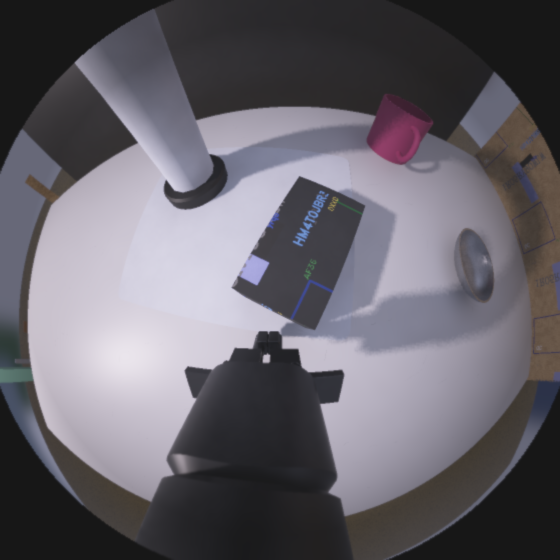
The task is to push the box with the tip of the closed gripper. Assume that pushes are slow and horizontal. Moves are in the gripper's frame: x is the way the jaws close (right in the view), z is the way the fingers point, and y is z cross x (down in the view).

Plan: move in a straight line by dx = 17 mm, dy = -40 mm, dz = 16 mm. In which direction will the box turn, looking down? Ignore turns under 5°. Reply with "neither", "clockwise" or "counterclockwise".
neither

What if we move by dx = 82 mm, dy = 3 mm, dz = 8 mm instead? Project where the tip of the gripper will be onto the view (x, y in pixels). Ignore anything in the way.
(353, 332)
